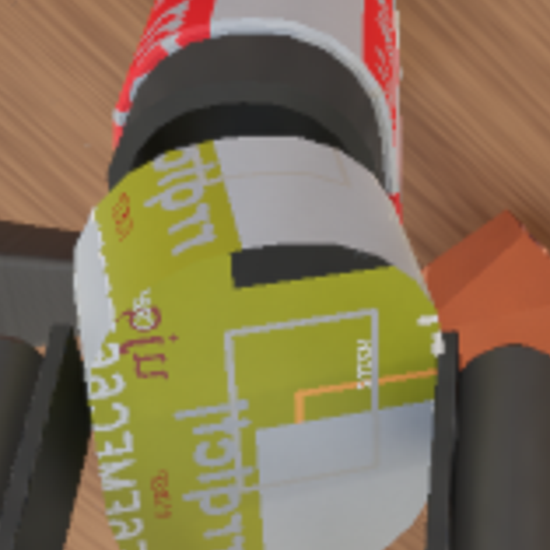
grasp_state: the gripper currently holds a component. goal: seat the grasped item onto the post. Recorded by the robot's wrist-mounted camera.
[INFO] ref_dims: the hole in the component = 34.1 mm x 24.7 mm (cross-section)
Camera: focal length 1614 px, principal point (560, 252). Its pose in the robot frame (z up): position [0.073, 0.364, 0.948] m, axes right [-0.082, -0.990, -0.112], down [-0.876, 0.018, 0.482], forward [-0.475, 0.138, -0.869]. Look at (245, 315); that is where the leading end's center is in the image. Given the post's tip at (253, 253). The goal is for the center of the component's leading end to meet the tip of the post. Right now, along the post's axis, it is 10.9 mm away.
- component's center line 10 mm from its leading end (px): (264, 392)
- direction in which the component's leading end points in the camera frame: [-0.31, -0.58, 0.75]
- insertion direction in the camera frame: [-0.10, -0.46, 0.88]
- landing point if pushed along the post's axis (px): (253, 256)
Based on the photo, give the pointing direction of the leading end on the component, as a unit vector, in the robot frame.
[0.18, 0.40, -0.90]
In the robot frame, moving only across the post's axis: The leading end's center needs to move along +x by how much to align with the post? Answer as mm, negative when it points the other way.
0
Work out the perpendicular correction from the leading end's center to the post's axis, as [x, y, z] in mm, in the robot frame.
[0.3, 0.0, 0.0]
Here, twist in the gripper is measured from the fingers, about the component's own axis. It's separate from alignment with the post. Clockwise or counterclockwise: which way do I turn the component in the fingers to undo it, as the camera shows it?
counterclockwise
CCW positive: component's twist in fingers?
-2°
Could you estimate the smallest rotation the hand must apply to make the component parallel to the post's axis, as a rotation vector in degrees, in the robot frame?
[-12, 10, 2]
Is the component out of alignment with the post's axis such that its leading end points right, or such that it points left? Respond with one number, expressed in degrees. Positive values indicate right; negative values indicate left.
-14
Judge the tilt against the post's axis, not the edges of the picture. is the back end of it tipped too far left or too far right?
right
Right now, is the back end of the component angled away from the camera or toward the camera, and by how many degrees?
Away from the camera, 7 degrees
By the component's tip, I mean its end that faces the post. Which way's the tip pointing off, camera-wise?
Toward the camera.
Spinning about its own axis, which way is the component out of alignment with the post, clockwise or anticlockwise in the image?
It's out clockwise.
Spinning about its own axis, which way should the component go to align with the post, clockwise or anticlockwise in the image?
It should go anticlockwise.
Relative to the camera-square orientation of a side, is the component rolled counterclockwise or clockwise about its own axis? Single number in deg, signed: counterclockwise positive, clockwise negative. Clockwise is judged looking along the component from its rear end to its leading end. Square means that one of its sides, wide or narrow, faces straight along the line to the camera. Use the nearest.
-8
